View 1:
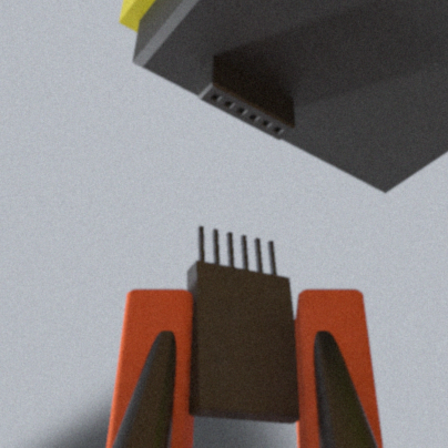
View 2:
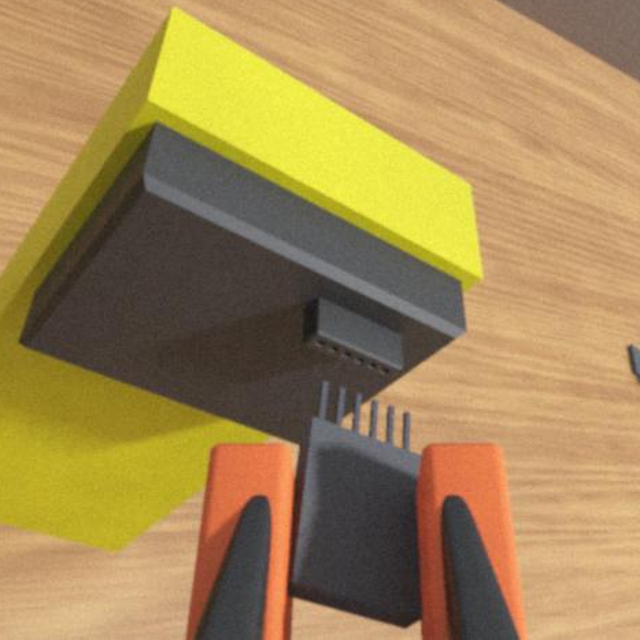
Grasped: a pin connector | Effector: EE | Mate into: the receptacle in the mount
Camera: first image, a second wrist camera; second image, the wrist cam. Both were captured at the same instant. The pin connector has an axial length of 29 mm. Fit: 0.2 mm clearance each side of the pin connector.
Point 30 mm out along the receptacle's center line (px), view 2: (353, 540)
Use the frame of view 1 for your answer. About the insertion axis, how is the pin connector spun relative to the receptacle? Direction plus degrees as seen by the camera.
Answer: CCW 9.1°
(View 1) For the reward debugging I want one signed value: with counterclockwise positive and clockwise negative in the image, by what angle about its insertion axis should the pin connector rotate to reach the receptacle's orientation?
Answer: -9.1°
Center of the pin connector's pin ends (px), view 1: (236, 234)
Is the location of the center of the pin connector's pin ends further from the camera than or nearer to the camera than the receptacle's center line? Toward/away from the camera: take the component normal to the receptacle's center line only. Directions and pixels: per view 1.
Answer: Further
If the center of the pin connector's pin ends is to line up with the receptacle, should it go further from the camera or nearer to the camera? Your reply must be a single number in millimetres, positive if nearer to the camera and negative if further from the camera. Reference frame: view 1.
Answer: 12
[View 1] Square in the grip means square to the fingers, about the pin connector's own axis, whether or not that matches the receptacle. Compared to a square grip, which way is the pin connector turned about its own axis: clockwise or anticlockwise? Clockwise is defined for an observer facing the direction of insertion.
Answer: Clockwise
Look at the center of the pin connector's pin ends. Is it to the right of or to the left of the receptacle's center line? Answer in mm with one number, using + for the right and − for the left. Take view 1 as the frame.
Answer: -2
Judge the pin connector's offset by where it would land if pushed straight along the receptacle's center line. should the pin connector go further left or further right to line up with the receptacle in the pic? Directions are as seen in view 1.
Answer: further right
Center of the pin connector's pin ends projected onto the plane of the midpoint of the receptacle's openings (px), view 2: (365, 310)
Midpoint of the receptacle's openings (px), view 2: (353, 357)
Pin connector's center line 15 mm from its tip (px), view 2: (359, 498)
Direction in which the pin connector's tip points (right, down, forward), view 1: [-0.07, -0.79, 0.61]
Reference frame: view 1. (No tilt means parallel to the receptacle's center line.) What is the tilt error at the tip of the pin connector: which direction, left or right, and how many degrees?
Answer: Left, 3.8°
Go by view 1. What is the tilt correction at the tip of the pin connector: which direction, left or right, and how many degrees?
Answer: Right, 3.8°
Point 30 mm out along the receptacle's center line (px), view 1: (248, 276)
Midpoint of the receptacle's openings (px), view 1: (247, 114)
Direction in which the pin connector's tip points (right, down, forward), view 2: [0.07, -0.71, 0.70]
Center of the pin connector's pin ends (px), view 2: (366, 398)
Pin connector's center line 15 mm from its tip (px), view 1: (242, 322)
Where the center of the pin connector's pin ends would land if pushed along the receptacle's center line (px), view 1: (237, 162)
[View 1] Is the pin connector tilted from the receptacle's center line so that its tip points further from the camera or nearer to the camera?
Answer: Nearer
